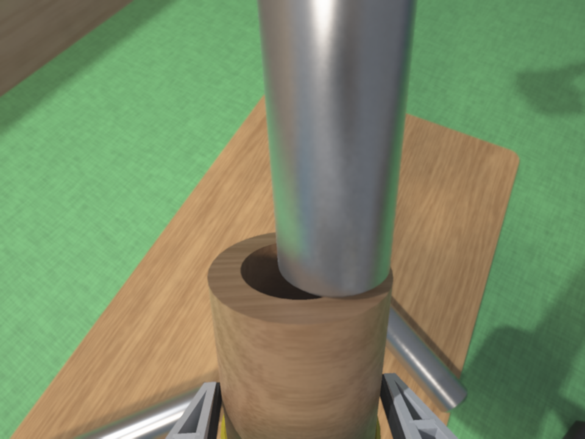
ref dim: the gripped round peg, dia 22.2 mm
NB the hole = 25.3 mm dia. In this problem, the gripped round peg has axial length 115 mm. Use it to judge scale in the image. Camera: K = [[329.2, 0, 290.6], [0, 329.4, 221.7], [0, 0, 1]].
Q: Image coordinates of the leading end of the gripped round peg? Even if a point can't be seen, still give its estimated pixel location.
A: (333, 268)

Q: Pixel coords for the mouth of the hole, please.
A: (299, 265)

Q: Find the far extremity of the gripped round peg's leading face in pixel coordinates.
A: (331, 245)

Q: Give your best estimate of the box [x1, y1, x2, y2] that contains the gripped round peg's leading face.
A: [288, 245, 378, 297]

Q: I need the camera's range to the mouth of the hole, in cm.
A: 7.1 cm

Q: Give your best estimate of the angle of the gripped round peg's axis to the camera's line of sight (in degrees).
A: 55°

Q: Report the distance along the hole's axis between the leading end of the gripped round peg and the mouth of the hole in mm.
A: 1.0 mm

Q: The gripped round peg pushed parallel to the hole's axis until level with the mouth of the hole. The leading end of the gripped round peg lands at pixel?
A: (332, 272)

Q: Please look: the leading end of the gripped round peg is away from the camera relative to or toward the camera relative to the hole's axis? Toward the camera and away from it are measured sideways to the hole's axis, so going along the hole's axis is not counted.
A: Toward

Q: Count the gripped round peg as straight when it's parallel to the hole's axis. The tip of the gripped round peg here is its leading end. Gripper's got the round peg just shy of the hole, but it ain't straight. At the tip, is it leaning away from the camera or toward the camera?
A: Away

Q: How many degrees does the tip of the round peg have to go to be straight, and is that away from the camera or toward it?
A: 5°, toward the camera

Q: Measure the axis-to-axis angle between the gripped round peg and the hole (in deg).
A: 5°
